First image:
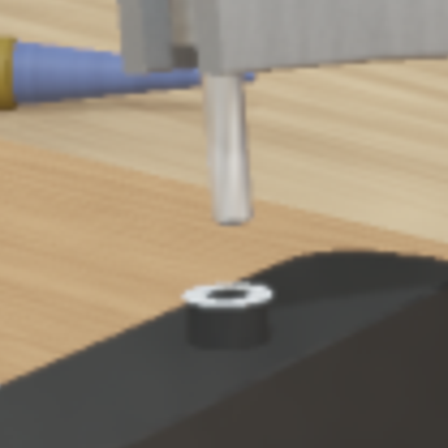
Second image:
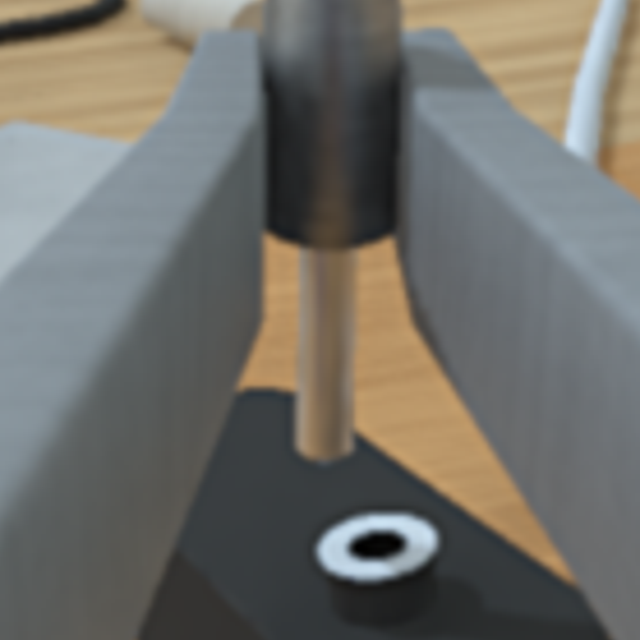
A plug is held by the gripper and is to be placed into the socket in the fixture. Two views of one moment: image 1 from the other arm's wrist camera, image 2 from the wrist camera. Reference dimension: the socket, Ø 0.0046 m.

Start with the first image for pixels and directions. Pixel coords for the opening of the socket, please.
(227, 295)
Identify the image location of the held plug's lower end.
(233, 224)
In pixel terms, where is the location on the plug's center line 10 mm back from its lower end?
(225, 122)
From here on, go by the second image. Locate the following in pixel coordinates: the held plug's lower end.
(324, 452)
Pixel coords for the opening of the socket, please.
(377, 545)
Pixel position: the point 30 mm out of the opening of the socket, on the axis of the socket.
(330, 165)
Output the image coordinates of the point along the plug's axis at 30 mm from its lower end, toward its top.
(332, 54)
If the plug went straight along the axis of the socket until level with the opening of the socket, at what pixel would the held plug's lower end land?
(336, 543)
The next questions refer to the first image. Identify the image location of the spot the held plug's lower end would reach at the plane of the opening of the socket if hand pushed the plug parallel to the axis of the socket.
(235, 302)
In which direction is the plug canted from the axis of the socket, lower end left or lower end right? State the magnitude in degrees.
right, 2°
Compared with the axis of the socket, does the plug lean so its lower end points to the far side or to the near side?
near side
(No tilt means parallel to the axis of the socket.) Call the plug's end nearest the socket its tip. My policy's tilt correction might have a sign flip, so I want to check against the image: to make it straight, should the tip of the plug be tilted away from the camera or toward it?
The tip should be tilted away from the camera.
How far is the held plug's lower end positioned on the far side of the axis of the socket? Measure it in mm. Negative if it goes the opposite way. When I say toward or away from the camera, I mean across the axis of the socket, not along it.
-3
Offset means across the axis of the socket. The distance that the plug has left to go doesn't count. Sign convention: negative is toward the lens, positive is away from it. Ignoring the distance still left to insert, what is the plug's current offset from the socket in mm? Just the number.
-3
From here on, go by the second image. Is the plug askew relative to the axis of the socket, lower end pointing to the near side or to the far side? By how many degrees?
far side, 2°
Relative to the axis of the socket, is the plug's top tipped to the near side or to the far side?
near side
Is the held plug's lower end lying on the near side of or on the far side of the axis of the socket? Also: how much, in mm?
far side, 1 mm
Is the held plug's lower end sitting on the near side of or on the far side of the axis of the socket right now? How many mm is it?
far side, 1 mm
